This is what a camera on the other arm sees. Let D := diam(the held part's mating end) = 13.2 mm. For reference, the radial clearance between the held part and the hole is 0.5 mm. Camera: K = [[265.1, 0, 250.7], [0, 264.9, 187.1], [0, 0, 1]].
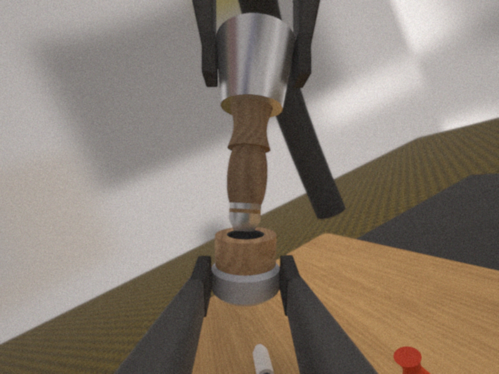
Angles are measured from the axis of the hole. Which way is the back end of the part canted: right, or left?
It's canted right.
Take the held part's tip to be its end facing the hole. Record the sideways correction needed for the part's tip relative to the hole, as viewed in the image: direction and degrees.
Right, 4°
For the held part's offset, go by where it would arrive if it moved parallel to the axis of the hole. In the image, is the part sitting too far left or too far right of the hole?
Left
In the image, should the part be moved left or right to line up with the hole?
Right
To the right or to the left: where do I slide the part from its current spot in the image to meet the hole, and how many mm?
To the right, 0.7 mm
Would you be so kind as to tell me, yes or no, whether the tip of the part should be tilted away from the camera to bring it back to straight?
Yes
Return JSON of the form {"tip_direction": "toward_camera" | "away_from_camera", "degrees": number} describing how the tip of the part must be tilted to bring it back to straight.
{"tip_direction": "away_from_camera", "degrees": 11}
